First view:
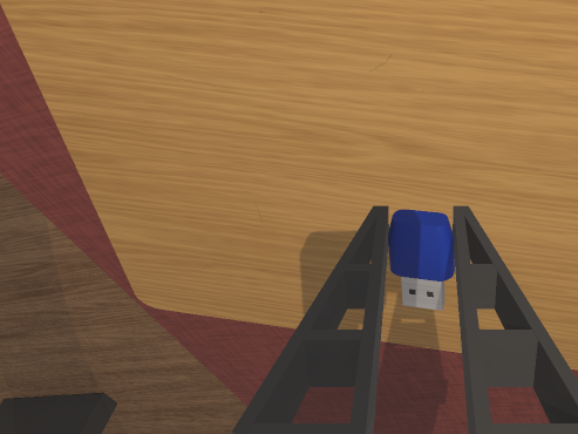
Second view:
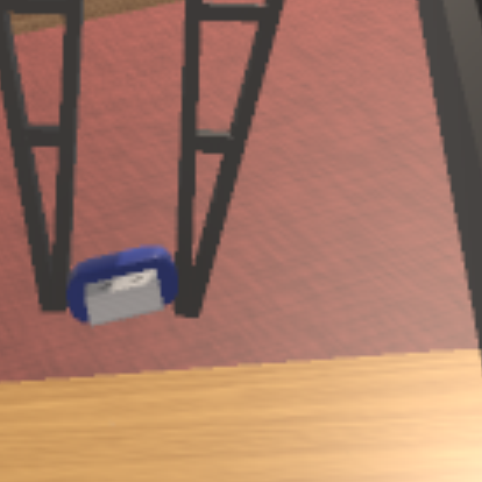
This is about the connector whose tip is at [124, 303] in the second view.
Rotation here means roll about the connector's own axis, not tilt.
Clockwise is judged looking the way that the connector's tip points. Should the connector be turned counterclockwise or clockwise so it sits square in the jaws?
Counterclockwise

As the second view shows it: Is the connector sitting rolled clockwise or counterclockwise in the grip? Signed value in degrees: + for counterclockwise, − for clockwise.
14

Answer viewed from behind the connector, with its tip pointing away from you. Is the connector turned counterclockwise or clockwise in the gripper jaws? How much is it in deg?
Clockwise, 14 degrees

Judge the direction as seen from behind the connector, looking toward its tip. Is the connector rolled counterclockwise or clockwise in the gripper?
Clockwise
